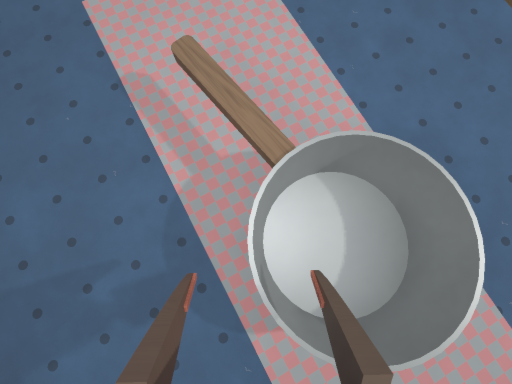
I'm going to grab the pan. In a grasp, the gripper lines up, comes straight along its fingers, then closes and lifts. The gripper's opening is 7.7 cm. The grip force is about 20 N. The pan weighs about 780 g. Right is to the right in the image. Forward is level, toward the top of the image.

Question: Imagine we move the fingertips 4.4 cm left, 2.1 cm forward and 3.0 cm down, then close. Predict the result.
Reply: A finger hits the pan on the way in.

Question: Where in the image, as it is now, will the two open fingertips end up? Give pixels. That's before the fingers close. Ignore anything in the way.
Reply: [151, 244] and [246, 242]

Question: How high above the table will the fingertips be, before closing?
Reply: 4.2 cm
